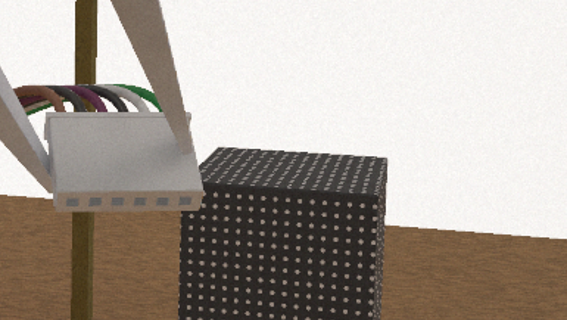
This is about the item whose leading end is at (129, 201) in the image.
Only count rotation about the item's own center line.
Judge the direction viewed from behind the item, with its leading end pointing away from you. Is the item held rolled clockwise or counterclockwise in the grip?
counterclockwise
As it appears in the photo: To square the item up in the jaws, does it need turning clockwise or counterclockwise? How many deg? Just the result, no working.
counterclockwise, 25°
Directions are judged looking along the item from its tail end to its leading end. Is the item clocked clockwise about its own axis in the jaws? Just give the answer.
no
